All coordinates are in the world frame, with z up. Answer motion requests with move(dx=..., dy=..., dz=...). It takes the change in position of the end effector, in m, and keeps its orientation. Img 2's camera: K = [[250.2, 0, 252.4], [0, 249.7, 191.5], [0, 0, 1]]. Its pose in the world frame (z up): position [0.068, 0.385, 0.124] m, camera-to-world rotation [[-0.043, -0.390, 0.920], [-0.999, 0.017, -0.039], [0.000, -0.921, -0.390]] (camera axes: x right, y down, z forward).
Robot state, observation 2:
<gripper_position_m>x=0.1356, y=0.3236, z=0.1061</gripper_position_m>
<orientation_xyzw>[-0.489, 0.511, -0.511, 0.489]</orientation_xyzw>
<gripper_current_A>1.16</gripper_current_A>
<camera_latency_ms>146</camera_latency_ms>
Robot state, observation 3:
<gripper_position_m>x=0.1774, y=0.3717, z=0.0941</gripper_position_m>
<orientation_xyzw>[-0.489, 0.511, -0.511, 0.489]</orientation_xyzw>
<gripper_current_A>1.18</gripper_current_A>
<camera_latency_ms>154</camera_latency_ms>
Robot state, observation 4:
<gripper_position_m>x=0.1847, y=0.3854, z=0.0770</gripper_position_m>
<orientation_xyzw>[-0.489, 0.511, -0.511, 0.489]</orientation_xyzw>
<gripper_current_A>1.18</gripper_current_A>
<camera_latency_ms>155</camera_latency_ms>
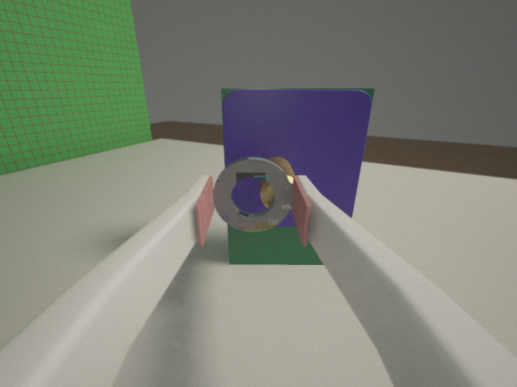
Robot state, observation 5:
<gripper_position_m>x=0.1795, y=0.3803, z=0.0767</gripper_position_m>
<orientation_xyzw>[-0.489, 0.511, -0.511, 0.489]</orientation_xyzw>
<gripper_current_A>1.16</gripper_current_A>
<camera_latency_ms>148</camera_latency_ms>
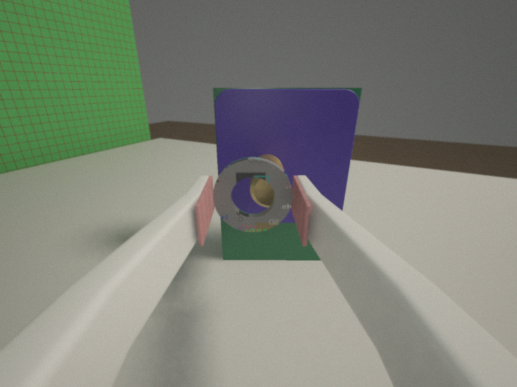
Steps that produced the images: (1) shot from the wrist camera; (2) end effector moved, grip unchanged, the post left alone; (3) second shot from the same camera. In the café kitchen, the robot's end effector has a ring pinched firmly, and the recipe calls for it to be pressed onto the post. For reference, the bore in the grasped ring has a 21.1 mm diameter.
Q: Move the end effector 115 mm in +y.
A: move(dx=0.0000, dy=0.1150, dz=0.0000)
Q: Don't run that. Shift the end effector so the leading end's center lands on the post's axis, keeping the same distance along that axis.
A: move(dx=-0.0004, dy=-0.0087, dz=-0.0004)
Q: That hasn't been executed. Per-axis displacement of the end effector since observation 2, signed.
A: x=0.0439, y=0.0567, z=-0.0294
